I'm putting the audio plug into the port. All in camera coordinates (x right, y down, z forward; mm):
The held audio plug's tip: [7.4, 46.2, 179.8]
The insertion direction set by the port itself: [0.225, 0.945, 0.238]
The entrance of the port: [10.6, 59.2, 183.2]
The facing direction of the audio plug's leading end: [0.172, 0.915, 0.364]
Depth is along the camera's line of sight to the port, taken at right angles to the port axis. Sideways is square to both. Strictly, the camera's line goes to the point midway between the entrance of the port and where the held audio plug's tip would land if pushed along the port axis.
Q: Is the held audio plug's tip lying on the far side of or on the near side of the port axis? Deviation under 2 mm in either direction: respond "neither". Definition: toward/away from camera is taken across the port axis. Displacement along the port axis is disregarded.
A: neither
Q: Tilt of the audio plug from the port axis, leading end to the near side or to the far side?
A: Far side
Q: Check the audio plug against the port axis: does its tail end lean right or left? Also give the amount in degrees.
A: Right, 2°
